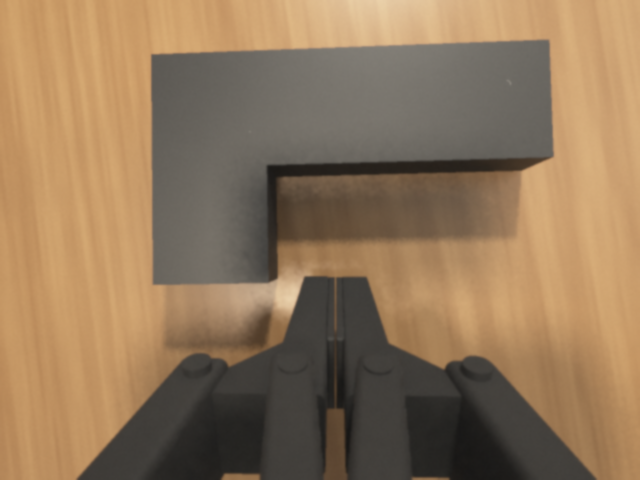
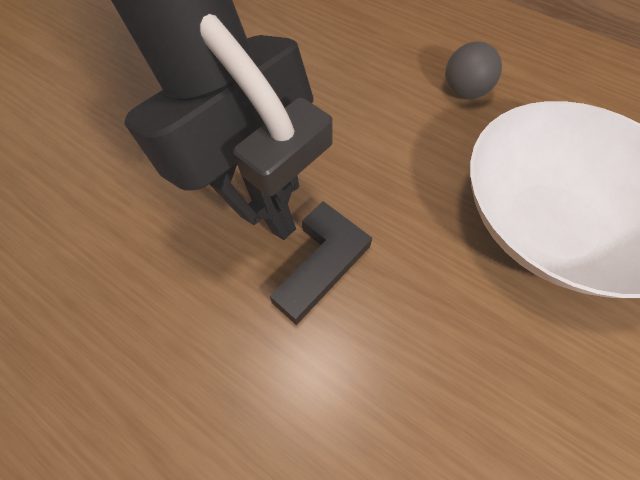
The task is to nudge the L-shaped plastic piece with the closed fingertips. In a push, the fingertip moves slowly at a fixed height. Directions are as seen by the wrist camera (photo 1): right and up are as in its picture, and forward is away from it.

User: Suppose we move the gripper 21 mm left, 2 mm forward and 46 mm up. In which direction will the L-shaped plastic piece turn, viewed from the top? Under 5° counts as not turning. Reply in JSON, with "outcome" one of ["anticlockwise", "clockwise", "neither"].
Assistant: {"outcome": "clockwise"}
